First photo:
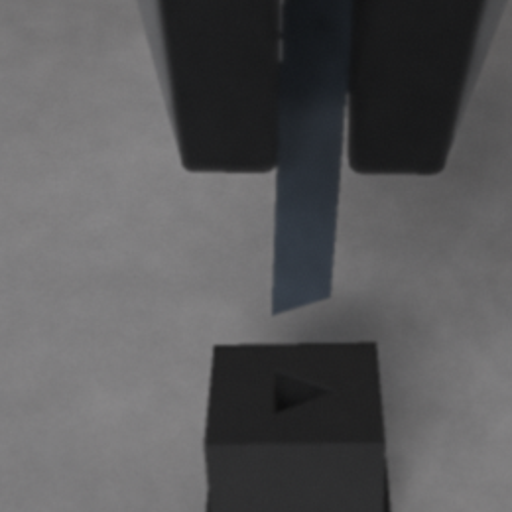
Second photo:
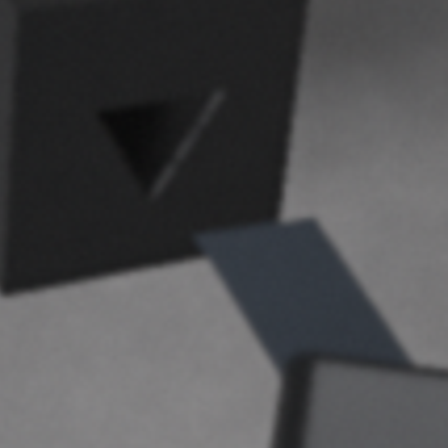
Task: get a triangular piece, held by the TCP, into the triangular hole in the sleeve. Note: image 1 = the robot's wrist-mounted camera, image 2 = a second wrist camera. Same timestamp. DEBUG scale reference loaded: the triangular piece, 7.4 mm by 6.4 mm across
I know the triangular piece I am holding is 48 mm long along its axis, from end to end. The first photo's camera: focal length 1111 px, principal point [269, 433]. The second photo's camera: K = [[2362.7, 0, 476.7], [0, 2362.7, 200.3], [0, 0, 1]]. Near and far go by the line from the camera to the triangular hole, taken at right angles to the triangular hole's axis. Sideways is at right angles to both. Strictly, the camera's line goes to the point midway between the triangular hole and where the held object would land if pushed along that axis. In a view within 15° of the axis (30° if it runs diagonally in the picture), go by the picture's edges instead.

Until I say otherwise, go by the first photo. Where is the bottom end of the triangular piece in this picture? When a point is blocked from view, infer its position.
[291, 296]
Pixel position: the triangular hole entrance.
[294, 390]
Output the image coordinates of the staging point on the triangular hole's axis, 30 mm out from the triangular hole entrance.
[288, 154]
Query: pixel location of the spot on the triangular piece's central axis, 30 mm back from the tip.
[305, 27]
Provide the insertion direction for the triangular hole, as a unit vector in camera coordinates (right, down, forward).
[0.04, 0.76, 0.65]
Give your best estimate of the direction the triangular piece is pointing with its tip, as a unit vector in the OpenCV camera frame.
[-0.03, 0.73, 0.68]
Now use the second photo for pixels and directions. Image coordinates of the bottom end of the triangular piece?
[250, 255]
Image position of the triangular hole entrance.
[156, 135]
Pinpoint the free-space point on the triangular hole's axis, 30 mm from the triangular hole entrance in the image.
[390, 434]
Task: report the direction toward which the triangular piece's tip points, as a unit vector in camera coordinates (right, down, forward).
[-0.45, -0.59, 0.67]
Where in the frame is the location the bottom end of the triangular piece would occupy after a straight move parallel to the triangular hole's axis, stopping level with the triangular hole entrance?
[155, 134]
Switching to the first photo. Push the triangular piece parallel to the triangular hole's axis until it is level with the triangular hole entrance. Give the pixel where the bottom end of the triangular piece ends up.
[294, 391]
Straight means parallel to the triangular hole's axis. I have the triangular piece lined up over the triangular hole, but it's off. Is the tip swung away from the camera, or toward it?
Away from the camera.
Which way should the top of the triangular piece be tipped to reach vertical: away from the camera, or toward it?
away
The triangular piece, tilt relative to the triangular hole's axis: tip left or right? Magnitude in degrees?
left, 4°
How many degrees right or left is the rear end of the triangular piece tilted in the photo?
4° right.
